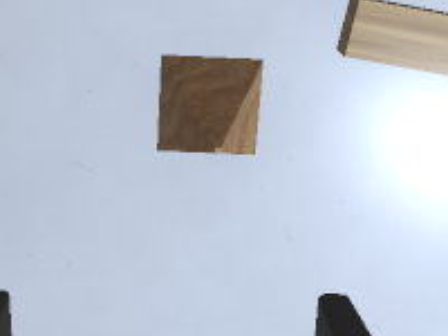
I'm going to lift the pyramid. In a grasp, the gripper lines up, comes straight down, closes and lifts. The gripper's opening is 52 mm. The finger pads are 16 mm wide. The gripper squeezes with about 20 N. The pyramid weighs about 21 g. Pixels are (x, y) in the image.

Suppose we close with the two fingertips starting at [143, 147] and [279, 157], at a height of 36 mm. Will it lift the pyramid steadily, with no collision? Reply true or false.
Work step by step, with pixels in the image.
Way in: clear.
The fingers overlap it by 17 mm from their tips.
Width at the pads: 14 mm
Once gripped, the pads press on it about 20° from head-on.
Weight: about 21 g
Center of mass: [211, 115], 3 mm horizontally from the middle of where it's gripped
The pads can hold that.
Answer: true
